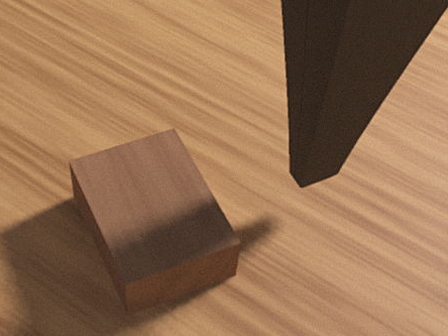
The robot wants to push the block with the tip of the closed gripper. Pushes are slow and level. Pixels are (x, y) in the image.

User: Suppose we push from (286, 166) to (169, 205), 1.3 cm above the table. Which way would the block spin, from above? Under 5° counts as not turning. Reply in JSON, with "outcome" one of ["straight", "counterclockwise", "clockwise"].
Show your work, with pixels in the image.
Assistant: In the image, it goes mostly left.
The center of mass is at (151, 217). Projected to the push's height, it's at (151, 211).
The push's line passes through the center of mass.
Pushing left, through the center of mass, slides it with almost no turn.
Answer: {"outcome": "straight"}
